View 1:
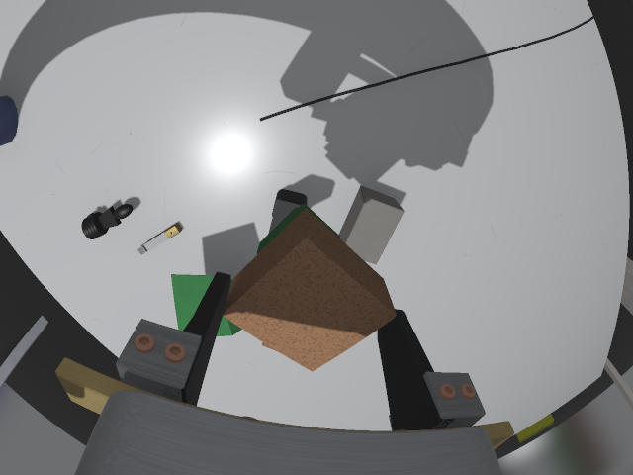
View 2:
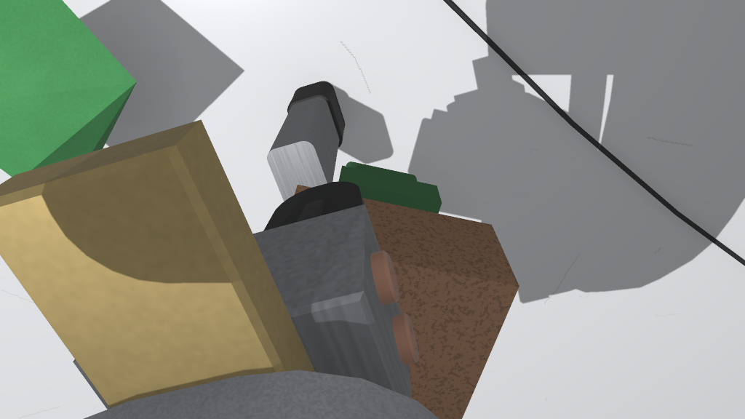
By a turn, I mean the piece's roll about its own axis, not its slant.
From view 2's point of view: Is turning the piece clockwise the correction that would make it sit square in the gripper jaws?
no
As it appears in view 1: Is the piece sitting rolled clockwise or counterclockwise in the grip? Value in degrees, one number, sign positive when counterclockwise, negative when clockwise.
-29
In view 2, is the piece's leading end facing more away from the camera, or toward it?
away
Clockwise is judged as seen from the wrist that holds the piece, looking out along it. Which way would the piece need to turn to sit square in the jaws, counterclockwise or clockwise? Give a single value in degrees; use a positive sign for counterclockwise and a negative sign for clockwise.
29
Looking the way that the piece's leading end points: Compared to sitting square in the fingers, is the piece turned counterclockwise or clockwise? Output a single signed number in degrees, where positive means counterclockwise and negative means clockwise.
-29
